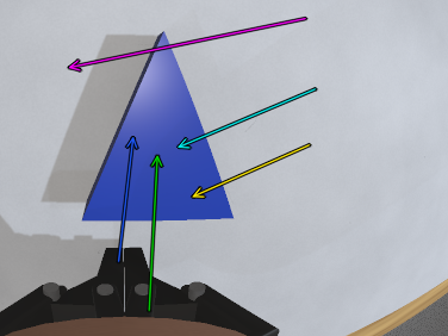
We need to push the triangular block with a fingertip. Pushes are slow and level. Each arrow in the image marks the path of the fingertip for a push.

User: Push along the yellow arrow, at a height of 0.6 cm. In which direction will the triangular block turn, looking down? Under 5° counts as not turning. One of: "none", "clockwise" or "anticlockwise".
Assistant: clockwise
